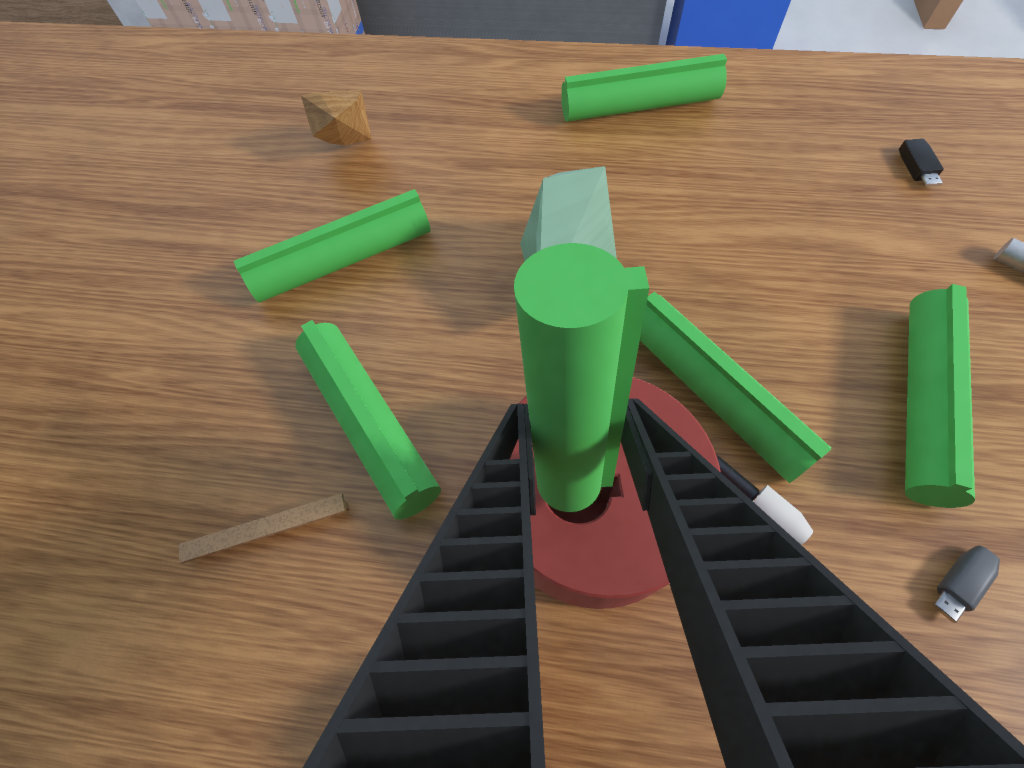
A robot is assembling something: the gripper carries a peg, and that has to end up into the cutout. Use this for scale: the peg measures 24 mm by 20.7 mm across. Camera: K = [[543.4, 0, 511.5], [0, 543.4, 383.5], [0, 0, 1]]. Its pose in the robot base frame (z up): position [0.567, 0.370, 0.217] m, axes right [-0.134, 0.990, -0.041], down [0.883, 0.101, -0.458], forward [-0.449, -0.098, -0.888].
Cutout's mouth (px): (577, 489)
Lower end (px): (568, 481)
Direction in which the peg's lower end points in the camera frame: [0.08, 0.54, 0.84]
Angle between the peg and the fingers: 62°
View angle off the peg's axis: 23°
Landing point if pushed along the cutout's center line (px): (567, 489)
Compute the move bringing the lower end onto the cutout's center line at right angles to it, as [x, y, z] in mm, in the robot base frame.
[-0.2, 3.3, 0.0]
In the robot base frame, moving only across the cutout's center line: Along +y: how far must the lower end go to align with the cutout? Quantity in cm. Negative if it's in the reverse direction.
0.33
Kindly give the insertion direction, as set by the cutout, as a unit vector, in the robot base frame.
[0.00, 0.00, -1.00]
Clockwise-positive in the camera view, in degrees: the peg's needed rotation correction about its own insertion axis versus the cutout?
-3°
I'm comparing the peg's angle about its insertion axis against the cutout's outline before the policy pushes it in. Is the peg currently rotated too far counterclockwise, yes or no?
No.
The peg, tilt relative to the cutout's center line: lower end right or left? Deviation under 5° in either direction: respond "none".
none
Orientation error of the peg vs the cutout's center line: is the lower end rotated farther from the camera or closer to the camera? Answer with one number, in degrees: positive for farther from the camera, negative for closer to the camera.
-5
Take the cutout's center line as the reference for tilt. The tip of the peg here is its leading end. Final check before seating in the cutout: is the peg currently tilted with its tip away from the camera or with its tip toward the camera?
It is tilted with its tip 5° toward the camera.
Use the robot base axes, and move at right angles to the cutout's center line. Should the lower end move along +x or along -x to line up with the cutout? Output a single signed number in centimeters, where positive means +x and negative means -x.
-0.02
